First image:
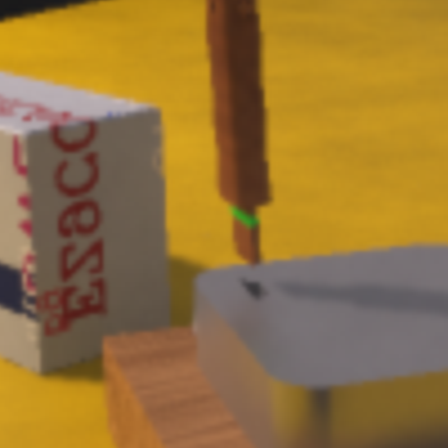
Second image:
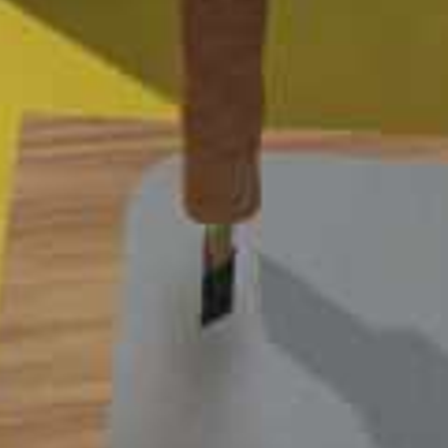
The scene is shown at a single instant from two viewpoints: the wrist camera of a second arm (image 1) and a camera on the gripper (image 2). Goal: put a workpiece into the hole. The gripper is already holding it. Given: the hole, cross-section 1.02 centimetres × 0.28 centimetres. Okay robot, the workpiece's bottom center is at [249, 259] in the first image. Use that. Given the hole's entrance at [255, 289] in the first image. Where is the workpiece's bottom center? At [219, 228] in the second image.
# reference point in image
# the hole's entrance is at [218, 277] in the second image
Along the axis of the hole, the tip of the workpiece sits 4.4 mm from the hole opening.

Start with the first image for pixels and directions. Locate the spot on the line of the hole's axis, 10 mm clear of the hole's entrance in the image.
[254, 229]
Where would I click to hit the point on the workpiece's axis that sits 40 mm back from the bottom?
[231, 10]
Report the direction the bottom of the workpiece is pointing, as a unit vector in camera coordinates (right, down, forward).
[0.05, 0.95, 0.30]
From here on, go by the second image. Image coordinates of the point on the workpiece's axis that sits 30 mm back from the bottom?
[219, 19]
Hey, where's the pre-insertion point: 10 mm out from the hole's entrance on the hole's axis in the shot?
[224, 220]
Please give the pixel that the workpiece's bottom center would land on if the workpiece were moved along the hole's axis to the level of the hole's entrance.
[217, 253]
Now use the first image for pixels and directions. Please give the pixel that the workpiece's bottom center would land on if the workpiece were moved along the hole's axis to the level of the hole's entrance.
[250, 284]
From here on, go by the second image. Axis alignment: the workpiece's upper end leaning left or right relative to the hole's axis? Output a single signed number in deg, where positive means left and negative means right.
3
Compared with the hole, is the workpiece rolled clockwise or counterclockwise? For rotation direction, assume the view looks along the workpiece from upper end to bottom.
Counterclockwise
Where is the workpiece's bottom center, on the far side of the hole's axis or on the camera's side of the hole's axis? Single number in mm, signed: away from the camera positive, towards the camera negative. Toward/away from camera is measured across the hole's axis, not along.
2
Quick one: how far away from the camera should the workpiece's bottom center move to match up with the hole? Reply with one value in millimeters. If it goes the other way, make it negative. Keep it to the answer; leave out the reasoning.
-2
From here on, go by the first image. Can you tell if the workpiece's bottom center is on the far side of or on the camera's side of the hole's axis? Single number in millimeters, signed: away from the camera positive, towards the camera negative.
2
